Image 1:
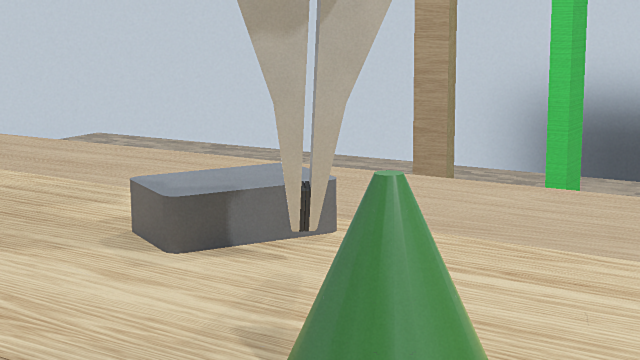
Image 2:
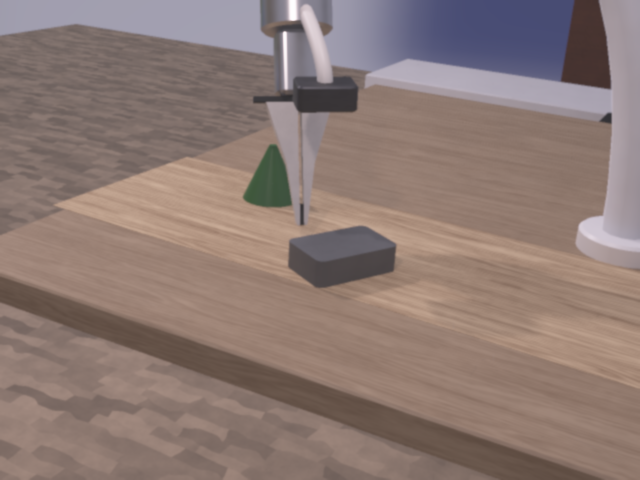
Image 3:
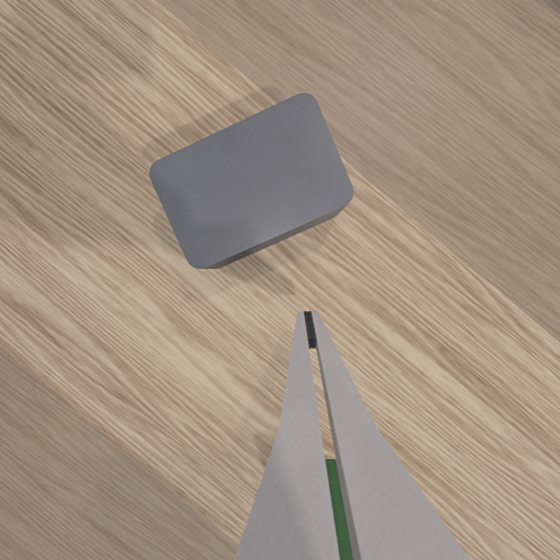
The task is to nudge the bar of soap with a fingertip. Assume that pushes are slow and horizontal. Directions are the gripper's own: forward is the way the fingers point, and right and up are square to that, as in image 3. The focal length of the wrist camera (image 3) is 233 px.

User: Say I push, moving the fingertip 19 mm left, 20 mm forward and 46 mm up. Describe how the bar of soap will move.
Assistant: It slides along with almost no turn.
